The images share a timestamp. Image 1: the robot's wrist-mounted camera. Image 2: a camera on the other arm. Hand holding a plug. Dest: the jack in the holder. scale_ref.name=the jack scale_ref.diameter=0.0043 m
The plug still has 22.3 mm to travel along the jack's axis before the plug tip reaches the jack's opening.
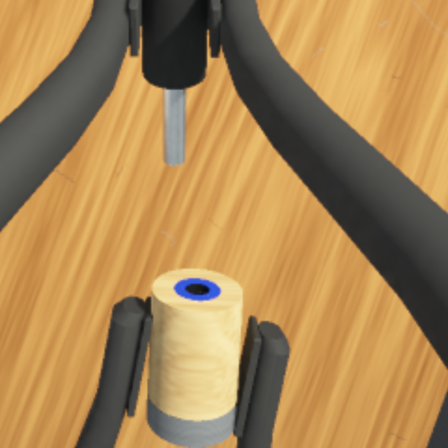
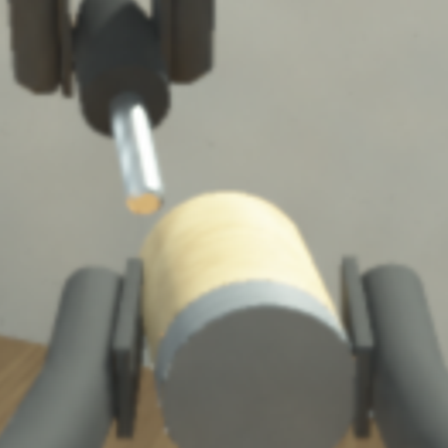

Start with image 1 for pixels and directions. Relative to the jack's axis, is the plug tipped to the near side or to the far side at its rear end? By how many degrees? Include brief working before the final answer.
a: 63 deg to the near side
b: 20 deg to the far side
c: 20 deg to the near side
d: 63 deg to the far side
If it were straight, the plug would be seen about 72° from end-on
It's seen about 52° from end-on
Its rear end leans 72 - 52 = 20° to the near side, so its leading end points to the far side
=> c
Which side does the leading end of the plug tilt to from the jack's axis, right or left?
right
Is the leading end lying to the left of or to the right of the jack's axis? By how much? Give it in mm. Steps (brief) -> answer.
Leading end at [173, 161], jack at [197, 289]
Gap along the axis ≈ 22.3 mm
Pushed straight in, it lands at [168, 284]
Its miss has a component of 29.6 px left
Scale that way ≈ 5.71 px/mm
Offset = 29.6 / 5.71 = 5.2 mm
=> left, 5.2 mm
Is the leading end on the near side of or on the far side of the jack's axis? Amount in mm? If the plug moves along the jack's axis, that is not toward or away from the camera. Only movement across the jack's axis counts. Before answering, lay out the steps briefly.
Image 1: leading end at [173, 161], jack at [197, 289]
Image 2: leading end at [146, 203], jack at [221, 273]
Let g be the gap along the axis, d the offset away from image 1's camera, and s the offset to the right in image 1
s ≈ -5.2 mm
In image 1 it looks 20.4 mm out along the axis: 0.9 g + 0.44 d + 0.01 s = 20.4
In image 2 it looks 9.5 mm out along the axis: 0.42 g - 0.88 d - 0.21 s = 9.5
Solving: g = 22.2 mm, d = 1.0 mm
=> far side, 1.0 mm
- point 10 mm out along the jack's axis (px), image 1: [200, 234]
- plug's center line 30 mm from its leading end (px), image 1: [174, 7]
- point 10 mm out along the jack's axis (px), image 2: [208, 232]
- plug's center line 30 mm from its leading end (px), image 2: [114, 44]
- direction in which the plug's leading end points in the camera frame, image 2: [0.15, 0.69, -0.71]
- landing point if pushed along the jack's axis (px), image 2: [166, 290]
